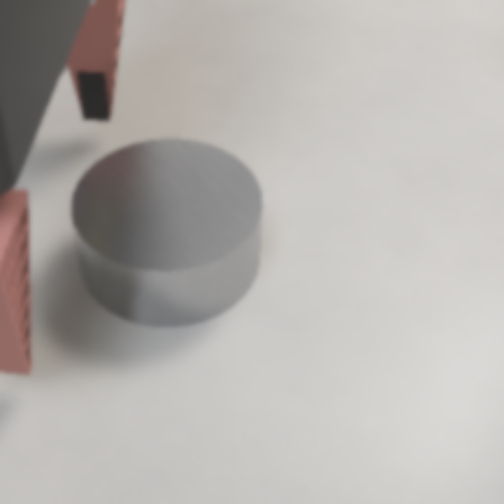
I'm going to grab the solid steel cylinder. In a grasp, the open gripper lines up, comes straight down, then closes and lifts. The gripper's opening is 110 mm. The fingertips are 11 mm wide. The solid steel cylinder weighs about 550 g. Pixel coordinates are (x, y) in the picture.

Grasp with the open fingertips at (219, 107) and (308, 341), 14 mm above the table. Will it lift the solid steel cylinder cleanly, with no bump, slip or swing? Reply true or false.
false
